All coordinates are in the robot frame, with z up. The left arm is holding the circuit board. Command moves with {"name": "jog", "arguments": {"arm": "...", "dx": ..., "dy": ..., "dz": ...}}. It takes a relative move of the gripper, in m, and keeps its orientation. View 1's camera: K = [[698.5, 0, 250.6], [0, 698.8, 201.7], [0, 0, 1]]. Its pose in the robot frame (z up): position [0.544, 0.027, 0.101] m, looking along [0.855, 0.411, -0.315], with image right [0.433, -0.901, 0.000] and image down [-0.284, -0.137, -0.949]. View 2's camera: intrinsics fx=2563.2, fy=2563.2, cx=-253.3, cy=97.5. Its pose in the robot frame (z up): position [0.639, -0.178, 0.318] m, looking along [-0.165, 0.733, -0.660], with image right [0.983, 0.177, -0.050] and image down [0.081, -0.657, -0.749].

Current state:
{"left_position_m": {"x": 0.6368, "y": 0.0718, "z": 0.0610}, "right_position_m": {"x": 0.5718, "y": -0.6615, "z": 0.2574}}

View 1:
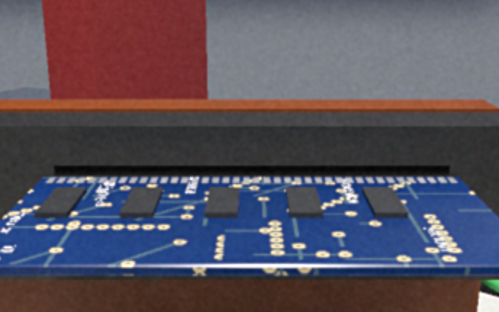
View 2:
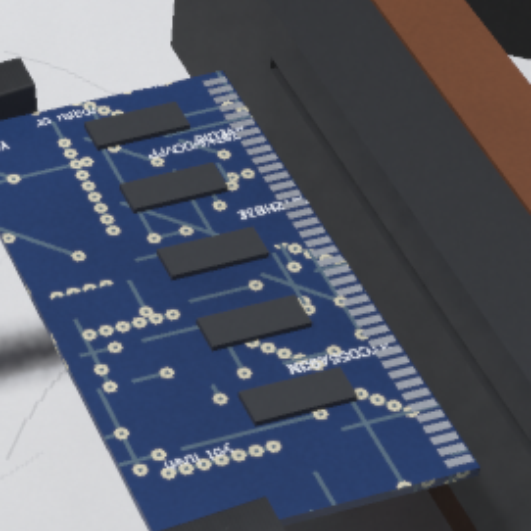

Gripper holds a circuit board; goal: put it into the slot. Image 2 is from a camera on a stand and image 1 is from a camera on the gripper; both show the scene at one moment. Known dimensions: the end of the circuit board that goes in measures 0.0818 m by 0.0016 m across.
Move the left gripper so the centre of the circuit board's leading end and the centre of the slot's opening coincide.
{"name": "jog", "arguments": {"arm": "left", "dx": 0.0071, "dy": 0.0033, "dz": -0.0002}}
